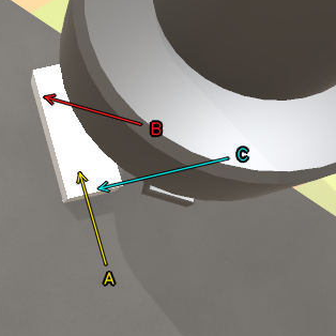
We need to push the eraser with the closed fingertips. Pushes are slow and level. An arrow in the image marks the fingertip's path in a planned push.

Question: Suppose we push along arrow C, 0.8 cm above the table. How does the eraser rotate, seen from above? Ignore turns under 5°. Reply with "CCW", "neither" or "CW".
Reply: CW
